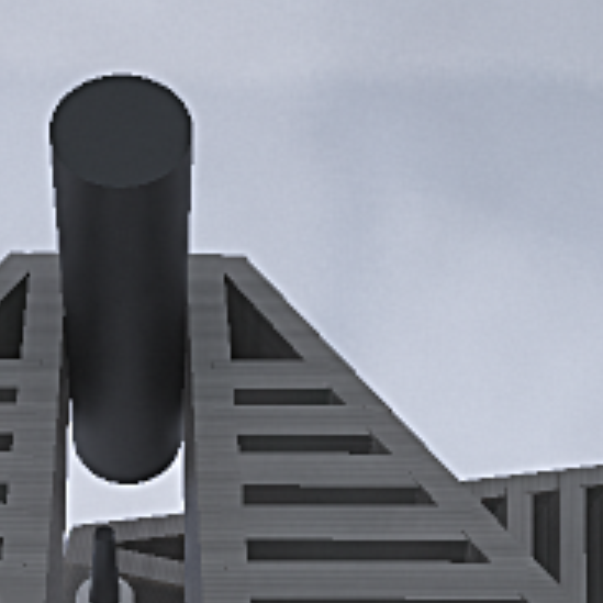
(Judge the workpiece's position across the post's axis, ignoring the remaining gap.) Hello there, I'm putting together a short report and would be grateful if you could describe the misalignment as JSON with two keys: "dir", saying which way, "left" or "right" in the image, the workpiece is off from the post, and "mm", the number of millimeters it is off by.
{"dir": "right", "mm": 2.0}
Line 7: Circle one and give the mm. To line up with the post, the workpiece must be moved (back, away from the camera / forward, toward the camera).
Forward, toward the camera, 1.0 mm
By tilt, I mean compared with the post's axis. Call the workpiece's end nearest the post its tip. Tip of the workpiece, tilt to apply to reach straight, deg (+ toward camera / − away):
11°
